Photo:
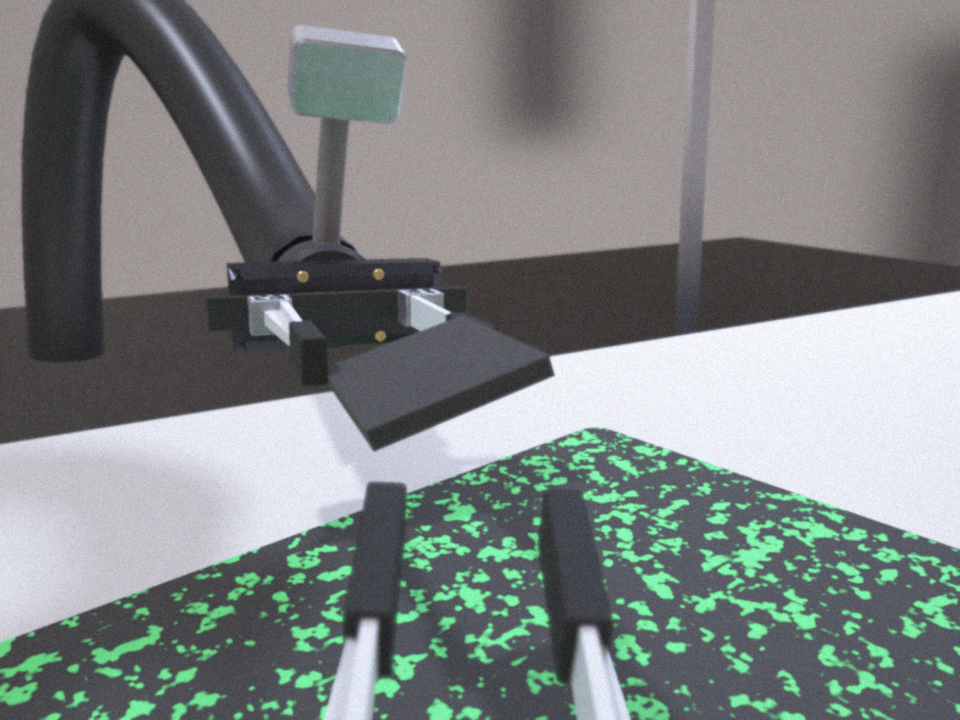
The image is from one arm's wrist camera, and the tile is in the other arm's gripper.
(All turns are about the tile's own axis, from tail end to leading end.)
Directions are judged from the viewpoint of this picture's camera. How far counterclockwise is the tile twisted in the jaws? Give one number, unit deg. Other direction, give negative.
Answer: +17.5
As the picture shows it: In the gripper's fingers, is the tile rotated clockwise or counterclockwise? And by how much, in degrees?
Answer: Counterclockwise, 17.5 degrees
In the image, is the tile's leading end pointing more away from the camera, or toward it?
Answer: Toward
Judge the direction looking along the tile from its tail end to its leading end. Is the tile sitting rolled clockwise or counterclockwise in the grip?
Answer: Clockwise
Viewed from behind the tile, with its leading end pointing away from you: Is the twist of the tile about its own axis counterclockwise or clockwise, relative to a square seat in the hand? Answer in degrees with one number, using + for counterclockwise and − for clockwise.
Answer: -17.5
